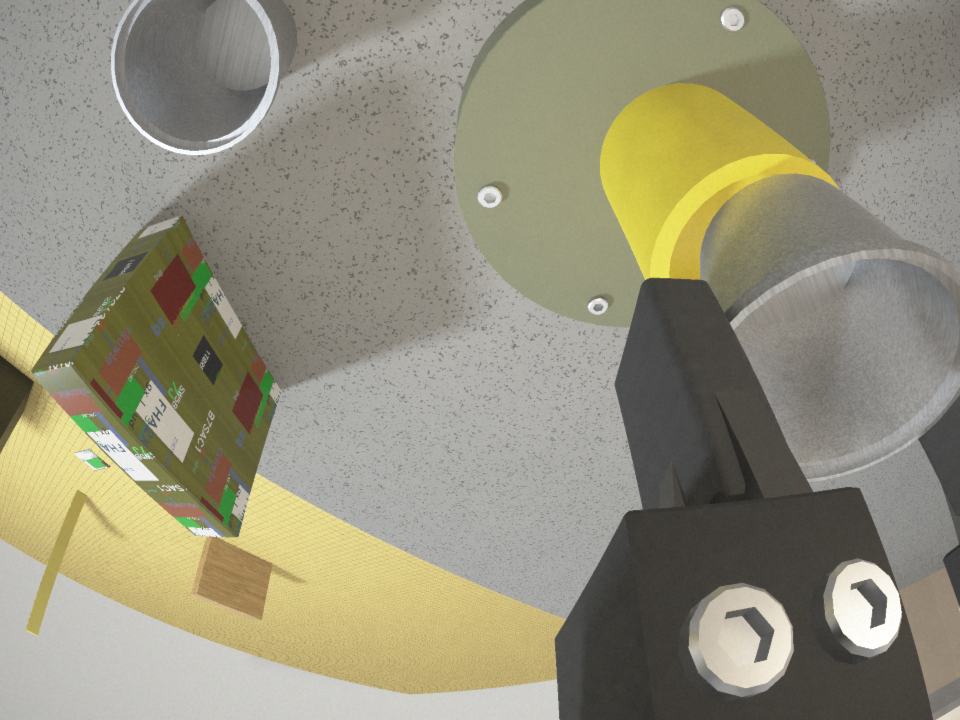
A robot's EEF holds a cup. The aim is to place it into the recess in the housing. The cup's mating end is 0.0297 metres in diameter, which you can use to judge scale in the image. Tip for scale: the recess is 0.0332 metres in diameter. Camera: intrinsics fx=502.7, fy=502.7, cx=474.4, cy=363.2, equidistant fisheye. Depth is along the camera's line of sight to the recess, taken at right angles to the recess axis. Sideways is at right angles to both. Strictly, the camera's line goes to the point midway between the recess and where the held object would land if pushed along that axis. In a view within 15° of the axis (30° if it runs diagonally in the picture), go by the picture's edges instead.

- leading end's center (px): (783, 255)
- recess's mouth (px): (756, 260)
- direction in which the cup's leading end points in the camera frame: [0.18, -0.71, 0.68]
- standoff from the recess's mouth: 4 mm
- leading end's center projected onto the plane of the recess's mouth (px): (772, 241)

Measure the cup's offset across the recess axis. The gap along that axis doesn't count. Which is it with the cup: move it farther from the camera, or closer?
Move it farther from the camera, 1 mm.

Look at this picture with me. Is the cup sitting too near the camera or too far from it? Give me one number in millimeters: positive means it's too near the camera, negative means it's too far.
+1 mm

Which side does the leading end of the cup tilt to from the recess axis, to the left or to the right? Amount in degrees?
right, 7 deg
